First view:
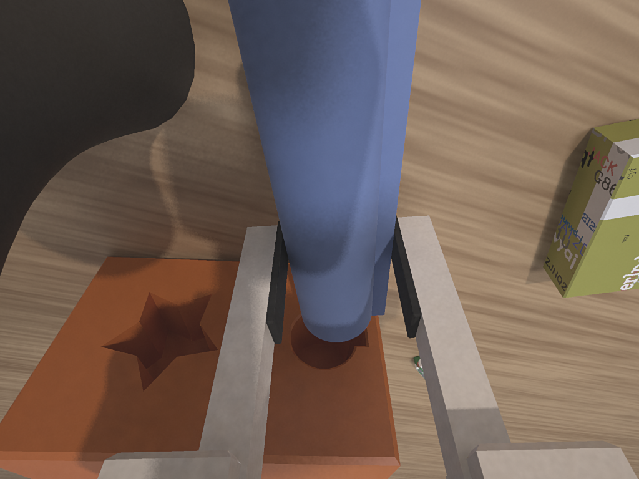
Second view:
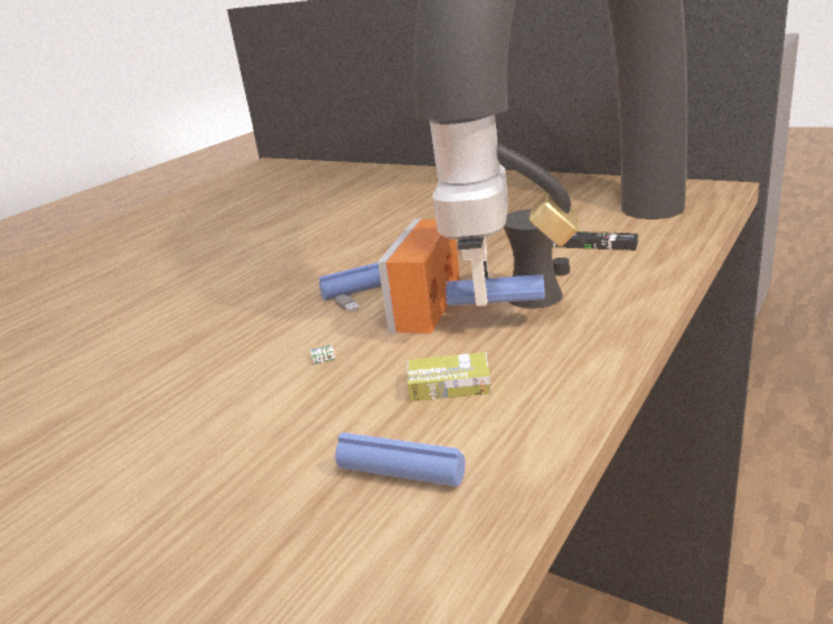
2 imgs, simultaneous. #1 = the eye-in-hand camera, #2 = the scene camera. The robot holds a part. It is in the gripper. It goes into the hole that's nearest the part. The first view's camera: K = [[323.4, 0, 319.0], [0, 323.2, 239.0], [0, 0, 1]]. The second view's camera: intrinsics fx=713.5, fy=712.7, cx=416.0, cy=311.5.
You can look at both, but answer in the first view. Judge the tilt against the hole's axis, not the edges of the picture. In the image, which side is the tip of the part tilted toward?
Right
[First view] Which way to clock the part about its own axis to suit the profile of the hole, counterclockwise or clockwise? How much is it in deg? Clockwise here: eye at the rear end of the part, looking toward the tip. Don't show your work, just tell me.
0 deg
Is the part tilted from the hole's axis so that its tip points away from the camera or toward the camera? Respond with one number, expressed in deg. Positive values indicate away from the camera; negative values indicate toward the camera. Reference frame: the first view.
3
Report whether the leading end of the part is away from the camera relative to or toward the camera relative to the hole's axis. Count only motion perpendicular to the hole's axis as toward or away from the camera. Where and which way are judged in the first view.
away
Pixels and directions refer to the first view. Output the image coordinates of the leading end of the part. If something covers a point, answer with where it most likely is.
[336, 311]
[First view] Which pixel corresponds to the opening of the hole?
[323, 335]
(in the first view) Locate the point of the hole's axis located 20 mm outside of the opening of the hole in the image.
[327, 304]
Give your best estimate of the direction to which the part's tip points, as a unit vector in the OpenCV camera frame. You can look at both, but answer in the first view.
[0.08, 0.69, 0.72]
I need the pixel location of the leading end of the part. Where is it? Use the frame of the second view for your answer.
[447, 293]
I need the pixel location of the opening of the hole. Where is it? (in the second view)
[434, 290]
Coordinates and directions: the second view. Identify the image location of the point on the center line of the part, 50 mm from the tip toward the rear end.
[499, 290]
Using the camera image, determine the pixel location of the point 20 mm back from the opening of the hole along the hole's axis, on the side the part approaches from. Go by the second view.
[454, 290]
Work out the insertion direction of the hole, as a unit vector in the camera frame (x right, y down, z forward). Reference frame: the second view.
[-0.95, -0.03, 0.31]
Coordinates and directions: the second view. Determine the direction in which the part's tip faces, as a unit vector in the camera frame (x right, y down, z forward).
[-0.98, 0.06, 0.21]
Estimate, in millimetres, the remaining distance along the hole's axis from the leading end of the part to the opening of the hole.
14.4 mm
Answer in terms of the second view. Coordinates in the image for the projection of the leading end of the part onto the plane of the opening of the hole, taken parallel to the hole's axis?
[433, 293]
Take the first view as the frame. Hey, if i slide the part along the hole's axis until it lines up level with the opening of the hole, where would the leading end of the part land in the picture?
[333, 333]
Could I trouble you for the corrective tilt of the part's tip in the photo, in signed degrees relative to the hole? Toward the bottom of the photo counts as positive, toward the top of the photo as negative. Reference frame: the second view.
-5°
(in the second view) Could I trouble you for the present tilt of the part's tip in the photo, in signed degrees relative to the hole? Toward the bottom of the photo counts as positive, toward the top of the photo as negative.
+5°
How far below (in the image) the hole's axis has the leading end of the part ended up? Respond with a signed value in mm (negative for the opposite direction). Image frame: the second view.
2.7
